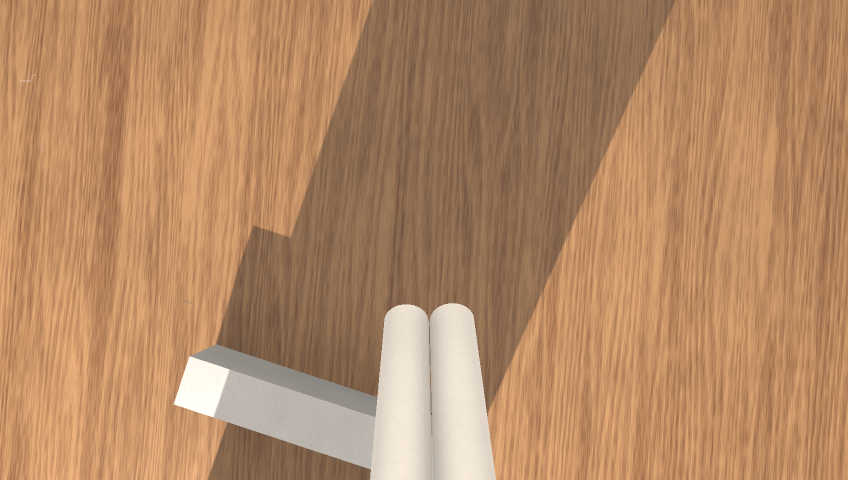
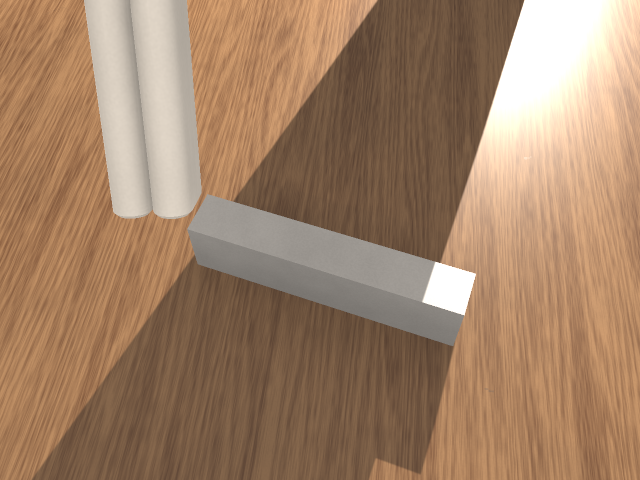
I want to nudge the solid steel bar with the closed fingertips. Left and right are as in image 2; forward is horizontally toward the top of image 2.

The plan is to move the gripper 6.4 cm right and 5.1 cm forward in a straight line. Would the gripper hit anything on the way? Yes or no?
No
